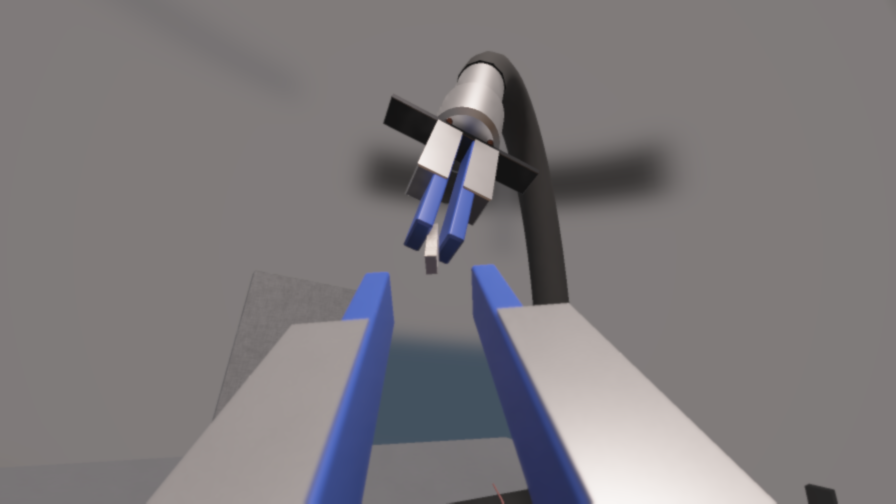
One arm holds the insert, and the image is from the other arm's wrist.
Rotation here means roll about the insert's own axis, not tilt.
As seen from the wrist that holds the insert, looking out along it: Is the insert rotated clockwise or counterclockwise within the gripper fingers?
Clockwise
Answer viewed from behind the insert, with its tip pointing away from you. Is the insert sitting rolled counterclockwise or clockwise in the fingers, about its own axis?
Clockwise
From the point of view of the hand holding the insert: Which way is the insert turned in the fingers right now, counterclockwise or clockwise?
Clockwise
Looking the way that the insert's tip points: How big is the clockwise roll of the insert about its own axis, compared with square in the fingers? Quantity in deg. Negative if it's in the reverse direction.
29.2
